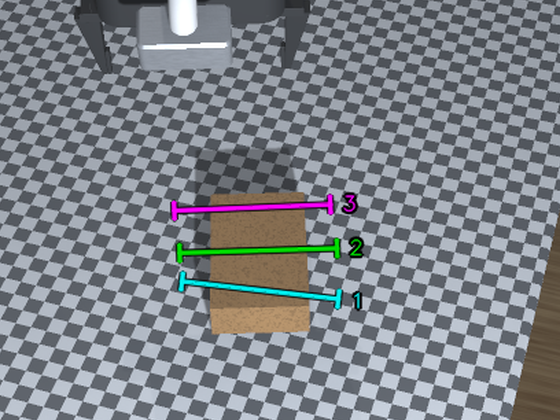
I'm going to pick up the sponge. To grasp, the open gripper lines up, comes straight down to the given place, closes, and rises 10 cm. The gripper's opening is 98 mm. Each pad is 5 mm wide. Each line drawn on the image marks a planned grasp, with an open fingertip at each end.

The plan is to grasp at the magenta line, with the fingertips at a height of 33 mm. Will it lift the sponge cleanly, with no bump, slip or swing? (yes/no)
no
